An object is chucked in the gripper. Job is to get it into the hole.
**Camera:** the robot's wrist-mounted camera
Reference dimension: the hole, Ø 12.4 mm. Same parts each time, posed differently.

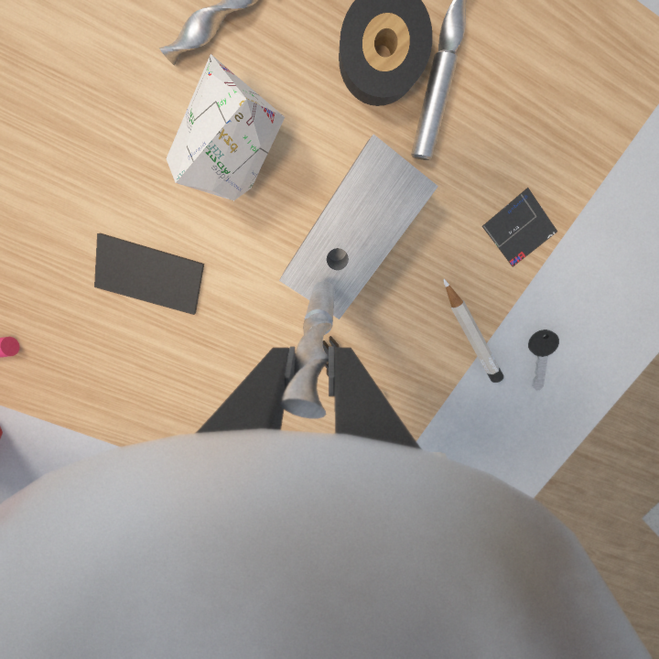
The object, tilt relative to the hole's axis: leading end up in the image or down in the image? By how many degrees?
0 degrees
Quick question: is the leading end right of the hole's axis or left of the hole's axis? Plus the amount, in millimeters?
Left, 7.6 mm
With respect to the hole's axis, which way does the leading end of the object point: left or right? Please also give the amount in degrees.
Right, 2 degrees
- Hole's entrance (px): [337, 259]

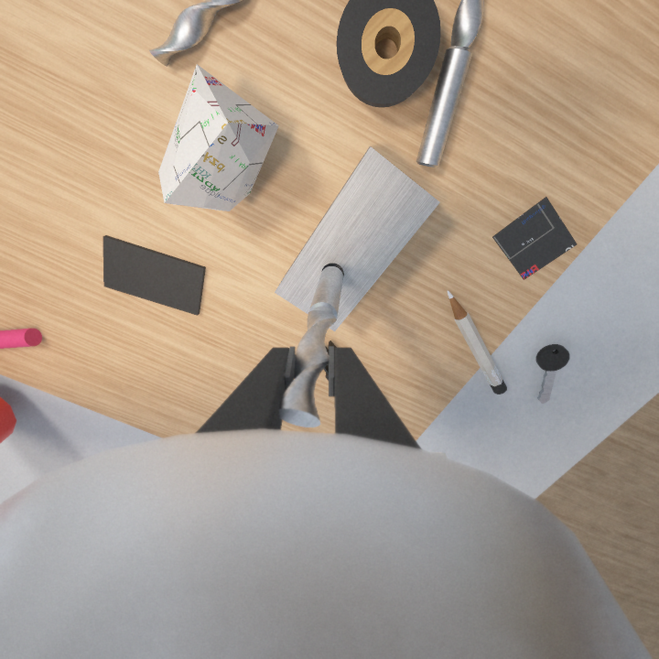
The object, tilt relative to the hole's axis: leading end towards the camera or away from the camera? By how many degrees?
0 degrees
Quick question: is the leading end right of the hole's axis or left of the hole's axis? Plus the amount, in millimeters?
0.0 mm
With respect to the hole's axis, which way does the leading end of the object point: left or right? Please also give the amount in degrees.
0 degrees
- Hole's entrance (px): [332, 273]

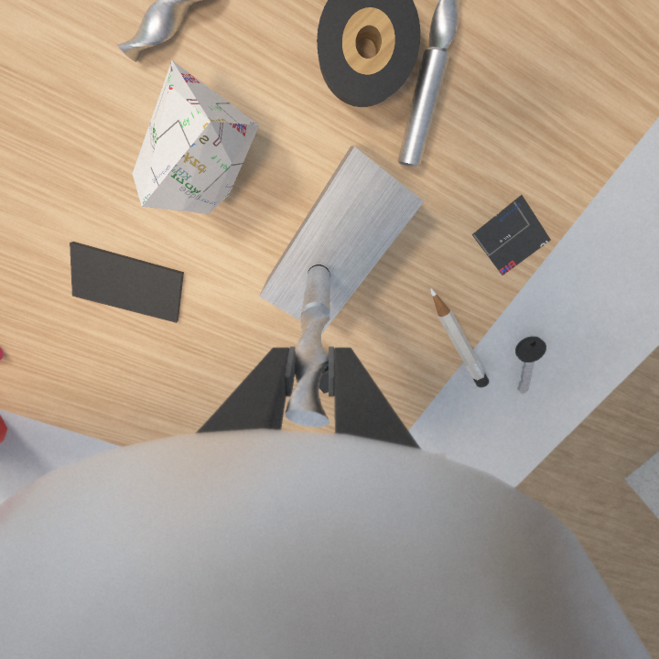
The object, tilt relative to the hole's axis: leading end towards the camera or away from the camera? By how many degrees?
0 degrees
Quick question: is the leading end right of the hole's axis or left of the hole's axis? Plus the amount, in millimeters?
0.0 mm
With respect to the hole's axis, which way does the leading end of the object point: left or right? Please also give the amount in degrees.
0 degrees
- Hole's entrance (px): [318, 275]

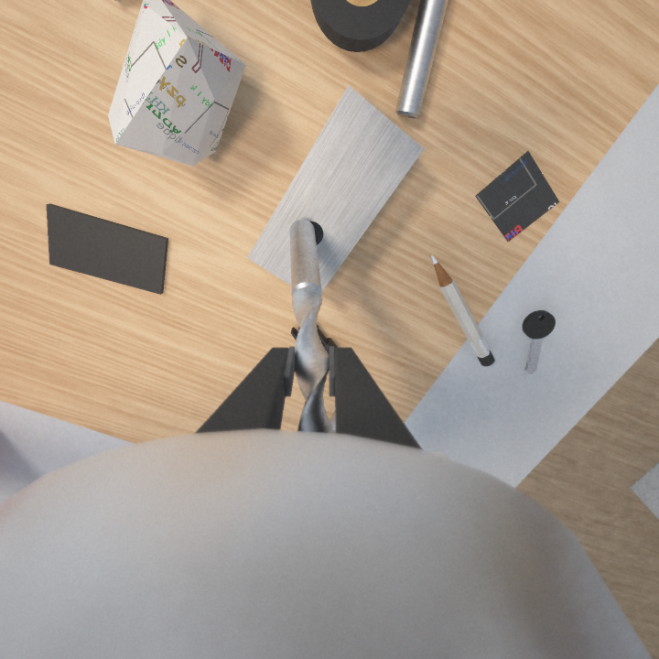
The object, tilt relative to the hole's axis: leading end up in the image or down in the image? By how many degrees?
Up, 20 degrees
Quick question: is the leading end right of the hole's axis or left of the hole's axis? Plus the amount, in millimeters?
Left, 4.3 mm
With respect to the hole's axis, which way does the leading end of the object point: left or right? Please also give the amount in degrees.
Left, 5 degrees
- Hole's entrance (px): [311, 233]

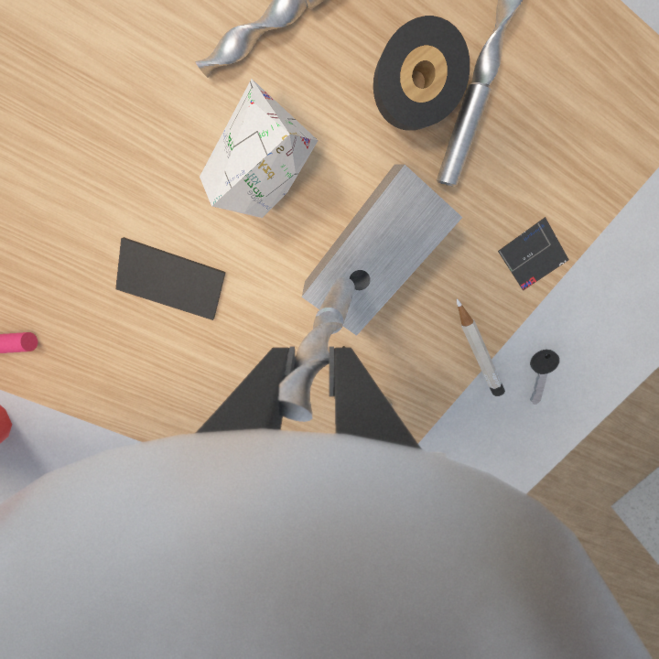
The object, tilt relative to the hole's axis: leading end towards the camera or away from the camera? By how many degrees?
Away, 4 degrees
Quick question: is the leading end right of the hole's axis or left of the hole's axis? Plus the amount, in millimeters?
Left, 9.4 mm
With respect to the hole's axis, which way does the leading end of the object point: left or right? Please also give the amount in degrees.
Right, 9 degrees
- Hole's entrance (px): [359, 280]

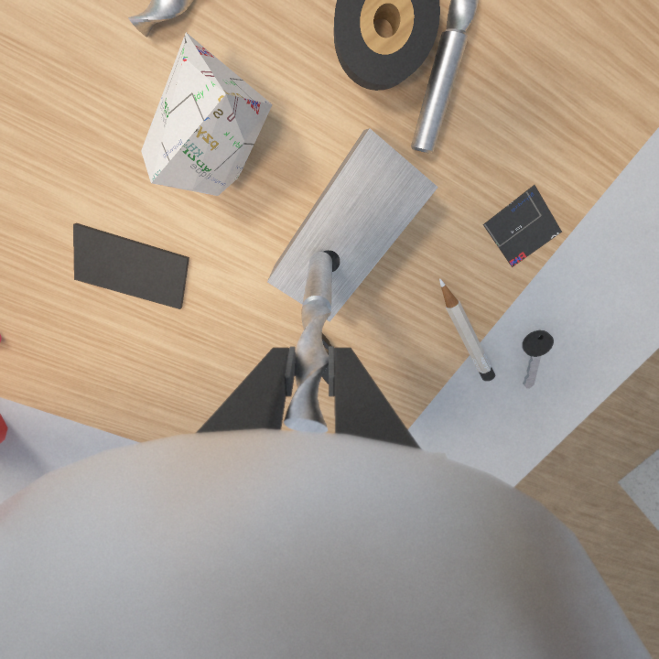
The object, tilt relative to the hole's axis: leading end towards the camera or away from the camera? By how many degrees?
Towards, 6 degrees
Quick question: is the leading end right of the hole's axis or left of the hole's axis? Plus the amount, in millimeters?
Left, 4.0 mm
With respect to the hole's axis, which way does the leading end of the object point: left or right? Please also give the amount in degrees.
Right, 1 degree
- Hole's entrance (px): [328, 261]
